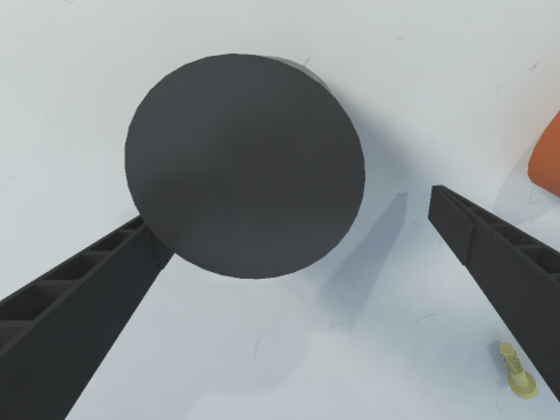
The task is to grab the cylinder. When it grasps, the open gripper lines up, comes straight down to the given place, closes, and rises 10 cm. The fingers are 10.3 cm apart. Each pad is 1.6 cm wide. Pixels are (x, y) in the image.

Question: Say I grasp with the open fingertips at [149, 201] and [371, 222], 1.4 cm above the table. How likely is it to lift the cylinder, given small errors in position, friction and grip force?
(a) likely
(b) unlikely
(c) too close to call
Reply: b
